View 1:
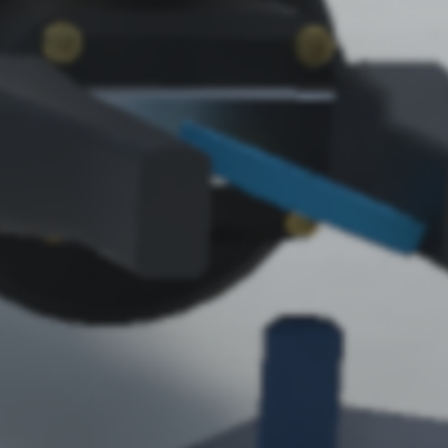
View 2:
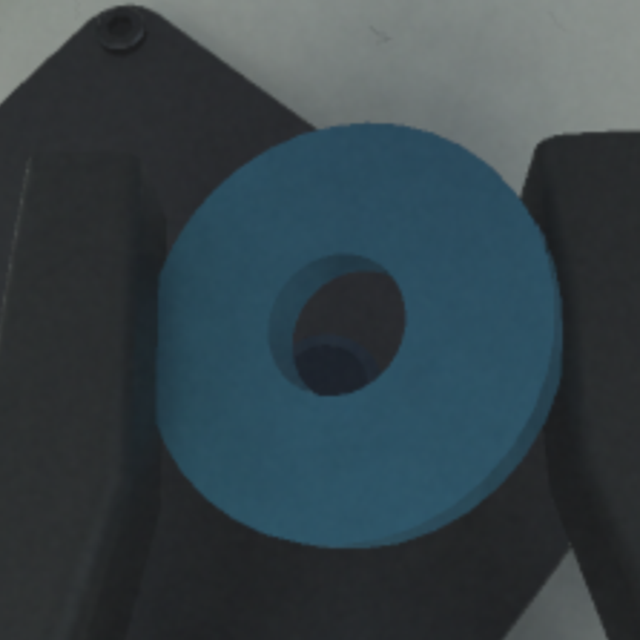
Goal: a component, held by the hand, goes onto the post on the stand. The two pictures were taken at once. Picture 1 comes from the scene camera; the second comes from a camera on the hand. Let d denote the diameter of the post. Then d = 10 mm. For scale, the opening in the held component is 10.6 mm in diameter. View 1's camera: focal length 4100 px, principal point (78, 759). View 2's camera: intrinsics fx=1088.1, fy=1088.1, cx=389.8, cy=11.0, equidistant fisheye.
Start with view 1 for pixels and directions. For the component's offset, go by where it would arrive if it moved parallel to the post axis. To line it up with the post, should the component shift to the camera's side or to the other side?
the other side

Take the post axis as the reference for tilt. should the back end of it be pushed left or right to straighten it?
left

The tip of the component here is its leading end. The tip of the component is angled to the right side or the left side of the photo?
It is angled to the left side.

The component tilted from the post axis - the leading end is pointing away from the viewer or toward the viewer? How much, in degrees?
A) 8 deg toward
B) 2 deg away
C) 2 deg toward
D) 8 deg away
A

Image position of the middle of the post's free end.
(304, 319)

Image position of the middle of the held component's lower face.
(290, 206)

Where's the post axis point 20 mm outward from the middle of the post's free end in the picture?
(315, 154)

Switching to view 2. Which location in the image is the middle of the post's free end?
(325, 384)

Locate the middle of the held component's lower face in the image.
(357, 338)

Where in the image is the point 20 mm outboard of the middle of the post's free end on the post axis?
(316, 314)

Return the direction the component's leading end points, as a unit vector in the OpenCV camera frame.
[0.34, 0.50, 0.80]

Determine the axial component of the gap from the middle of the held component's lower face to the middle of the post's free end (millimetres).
14 mm

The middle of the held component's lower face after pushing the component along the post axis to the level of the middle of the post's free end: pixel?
(357, 383)

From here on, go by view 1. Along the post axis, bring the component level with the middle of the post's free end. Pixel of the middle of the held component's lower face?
(283, 319)

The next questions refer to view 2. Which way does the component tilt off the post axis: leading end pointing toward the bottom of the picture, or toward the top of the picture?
up

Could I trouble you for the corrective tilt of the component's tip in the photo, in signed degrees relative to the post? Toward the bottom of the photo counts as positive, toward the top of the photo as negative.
+2°
